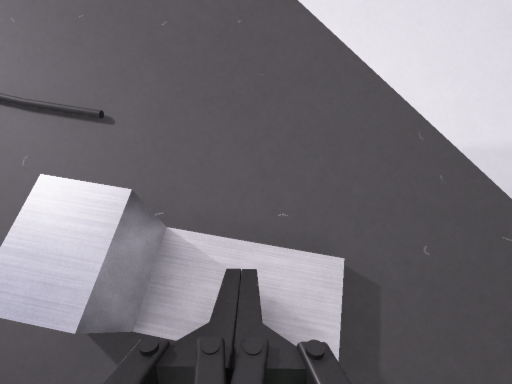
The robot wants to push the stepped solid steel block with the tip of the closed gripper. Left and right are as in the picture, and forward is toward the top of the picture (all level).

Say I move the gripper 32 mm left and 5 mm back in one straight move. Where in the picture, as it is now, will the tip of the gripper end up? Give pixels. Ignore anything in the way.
(154, 301)

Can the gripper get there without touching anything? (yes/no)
yes

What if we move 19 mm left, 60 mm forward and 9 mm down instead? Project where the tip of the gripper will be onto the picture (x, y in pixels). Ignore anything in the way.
(204, 160)

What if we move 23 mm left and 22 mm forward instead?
(186, 231)
